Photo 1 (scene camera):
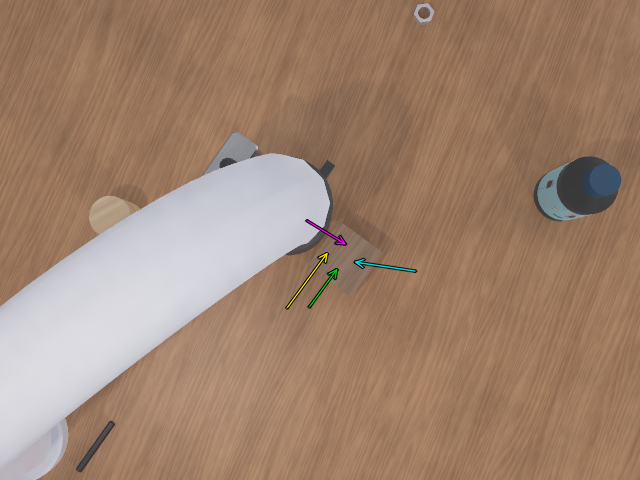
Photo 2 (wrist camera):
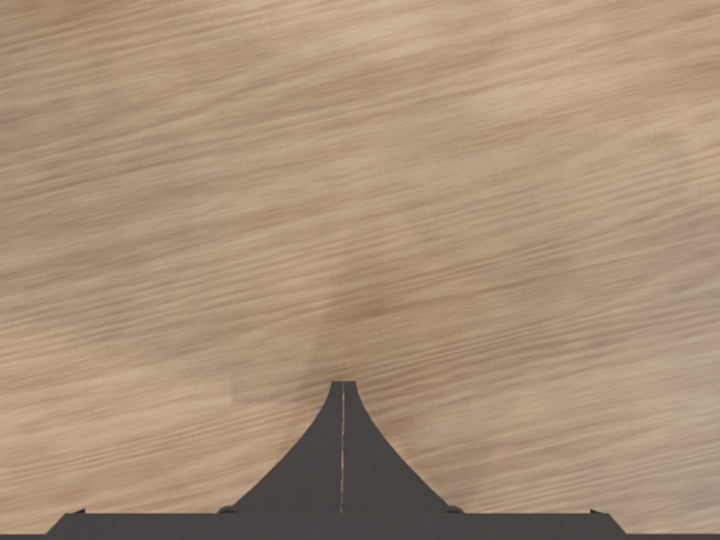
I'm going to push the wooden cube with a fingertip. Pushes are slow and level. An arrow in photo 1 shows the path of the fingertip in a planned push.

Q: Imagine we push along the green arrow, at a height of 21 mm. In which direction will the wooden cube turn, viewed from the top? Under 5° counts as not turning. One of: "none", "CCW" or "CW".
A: none
